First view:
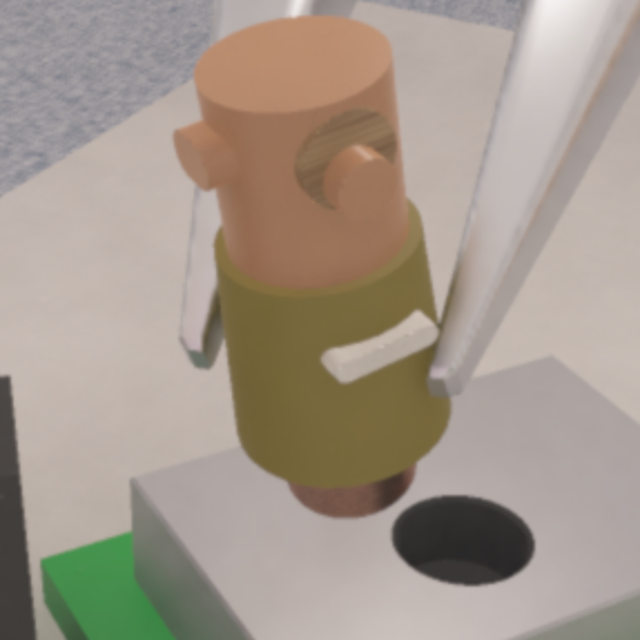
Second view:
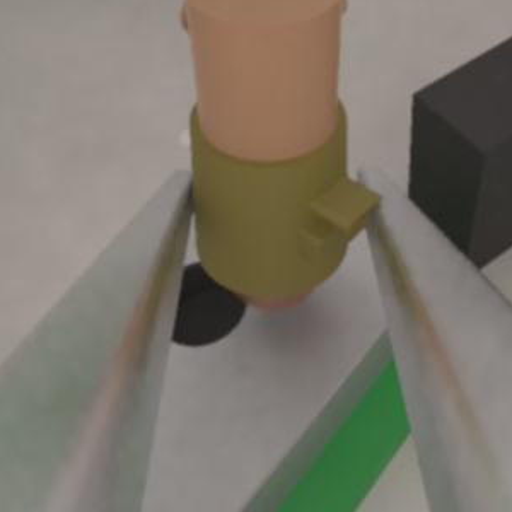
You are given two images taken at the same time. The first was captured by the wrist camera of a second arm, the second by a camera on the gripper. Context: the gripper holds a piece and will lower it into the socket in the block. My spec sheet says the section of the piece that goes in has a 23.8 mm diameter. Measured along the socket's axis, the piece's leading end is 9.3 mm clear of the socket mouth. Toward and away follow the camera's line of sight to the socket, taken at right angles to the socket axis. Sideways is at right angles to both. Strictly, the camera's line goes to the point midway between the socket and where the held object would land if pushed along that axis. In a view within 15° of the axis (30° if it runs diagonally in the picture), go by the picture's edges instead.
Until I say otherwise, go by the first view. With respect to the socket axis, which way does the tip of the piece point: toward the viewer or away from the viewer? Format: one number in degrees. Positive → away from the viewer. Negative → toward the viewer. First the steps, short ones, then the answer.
If it were straight, the piece would be seen about 54° from end-on
It's seen about 47° from end-on
Its back end leans 54 - 47 = 7° toward the viewer, so its tip points away from the viewer
So: 7
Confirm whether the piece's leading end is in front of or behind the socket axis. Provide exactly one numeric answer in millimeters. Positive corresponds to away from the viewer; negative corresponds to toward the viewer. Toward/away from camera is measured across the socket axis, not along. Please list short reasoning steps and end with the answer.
The first view: tip at (352, 474), socket at (463, 538)
The second view: tip at (274, 276), socket at (200, 302)
Let g be the gap along the axis, d the offset away from the first view's camera, and s the offset to the right in the first view
s ≈ -21.1 mm
In the first view it looks 9.3 mm out along the axis: 0.78 g + 0.62 d + 0.03 s = 9.3
In the second view it looks -1.8 mm out along the axis: 0.52 g - 0.85 d + 0.14 s = -1.8
Solving: g = 9.3 mm, d = 4.3 mm
So: 4.3
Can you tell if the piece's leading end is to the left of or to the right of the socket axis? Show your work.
Tip at (352, 474), socket at (463, 538)
Gap along the axis ≈ 9.3 mm
Pushed straight in, it lands at (350, 514)
Its miss has a component of 114.3 px to the left
Scale that way ≈ 5.41 px/mm
Offset = 114.3 / 5.41 = 21.1 mm
So: left
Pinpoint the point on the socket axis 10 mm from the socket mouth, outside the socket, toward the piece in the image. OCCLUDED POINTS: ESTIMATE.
(467, 495)
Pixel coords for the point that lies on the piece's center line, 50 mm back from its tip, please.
(320, 251)
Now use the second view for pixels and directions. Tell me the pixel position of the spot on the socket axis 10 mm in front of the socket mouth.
(192, 284)
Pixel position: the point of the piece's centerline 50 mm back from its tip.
(269, 128)
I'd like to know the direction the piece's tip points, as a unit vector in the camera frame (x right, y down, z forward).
[-0.03, 0.74, 0.67]
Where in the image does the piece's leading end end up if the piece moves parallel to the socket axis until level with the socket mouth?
(278, 293)
